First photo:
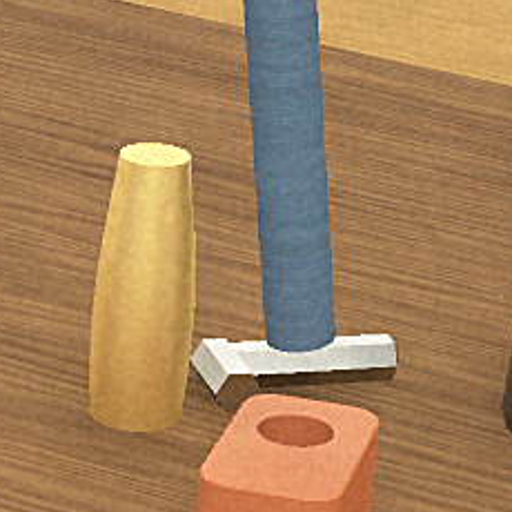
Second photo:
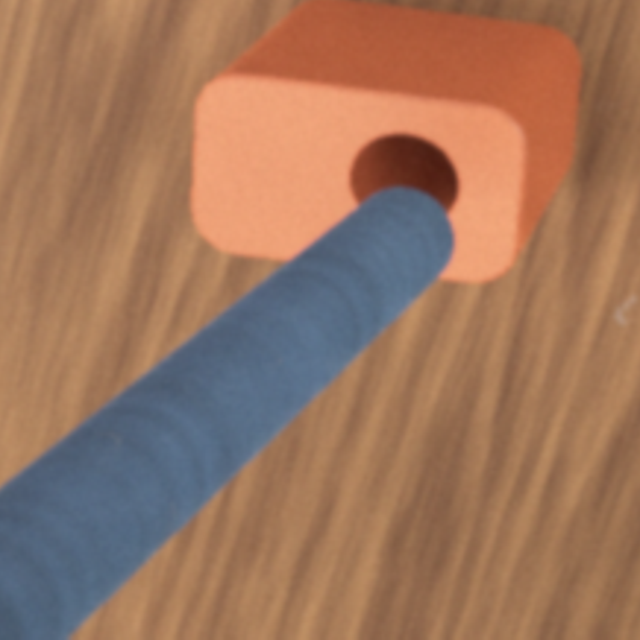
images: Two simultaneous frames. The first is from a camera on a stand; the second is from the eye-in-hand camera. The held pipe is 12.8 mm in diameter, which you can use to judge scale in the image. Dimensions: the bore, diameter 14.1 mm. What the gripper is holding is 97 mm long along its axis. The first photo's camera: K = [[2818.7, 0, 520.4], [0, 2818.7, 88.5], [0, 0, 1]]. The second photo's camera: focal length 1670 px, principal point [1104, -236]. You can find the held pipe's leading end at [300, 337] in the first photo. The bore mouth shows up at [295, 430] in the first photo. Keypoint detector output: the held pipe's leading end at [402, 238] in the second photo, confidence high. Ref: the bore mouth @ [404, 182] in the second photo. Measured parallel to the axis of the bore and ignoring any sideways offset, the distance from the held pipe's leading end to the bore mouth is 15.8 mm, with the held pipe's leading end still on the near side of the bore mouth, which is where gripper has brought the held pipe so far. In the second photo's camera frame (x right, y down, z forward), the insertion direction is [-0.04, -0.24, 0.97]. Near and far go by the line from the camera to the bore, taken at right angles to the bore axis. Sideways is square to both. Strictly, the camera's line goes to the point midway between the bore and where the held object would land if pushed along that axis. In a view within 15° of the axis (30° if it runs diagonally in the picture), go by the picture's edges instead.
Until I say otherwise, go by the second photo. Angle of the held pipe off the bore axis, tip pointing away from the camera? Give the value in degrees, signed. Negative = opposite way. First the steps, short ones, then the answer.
Tip at [402, 238]
50 mm back along its center line: [157, 453]
If it were straight, that would be at [198, 521]
The difference has a component of 33.7 px towards the camera
At about 9.51 px/mm, that's 33.7 / 9.51 = 3.5 mm
Its back end leans asin(3.5 / 50) = 4° that way, so its tip points away from the camera
Final answer: 4
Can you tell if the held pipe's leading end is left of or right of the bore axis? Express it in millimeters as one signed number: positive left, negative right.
-3.9
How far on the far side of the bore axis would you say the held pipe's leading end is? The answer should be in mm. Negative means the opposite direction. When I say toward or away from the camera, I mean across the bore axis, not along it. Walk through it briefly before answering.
The second photo: tip at [402, 238], bore at [404, 182]
The first photo: tip at [300, 337], bore at [295, 430]
Let g be the gap along the axis, d the offset away from the second photo's camera, and s the offset to the right in the second photo
s ≈ 3.9 mm
In the second photo it looks 5.3 mm out along the axis: 0.56 g + 0.83 d - 0.01 s = 5.3
In the first photo it looks 16.8 mm out along the axis: 0.91 g - 0.26 d + 0.31 s = 16.8
Solving: g = 15.9 mm, d = -4.3 mm
Final answer: -4.3
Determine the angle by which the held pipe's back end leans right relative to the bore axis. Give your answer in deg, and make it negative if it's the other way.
-8
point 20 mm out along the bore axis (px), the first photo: [305, 328]
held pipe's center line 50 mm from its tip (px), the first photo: [284, 78]
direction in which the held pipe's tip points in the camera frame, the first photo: [0.03, 0.94, 0.35]
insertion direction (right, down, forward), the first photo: [-0.11, 0.95, 0.29]
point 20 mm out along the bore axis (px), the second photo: [341, 264]
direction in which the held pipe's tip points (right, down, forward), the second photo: [0.03, -0.11, 0.99]
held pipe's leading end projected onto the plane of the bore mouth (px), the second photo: [448, 175]
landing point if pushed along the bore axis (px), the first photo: [293, 417]
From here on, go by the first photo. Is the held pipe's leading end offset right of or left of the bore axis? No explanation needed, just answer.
left
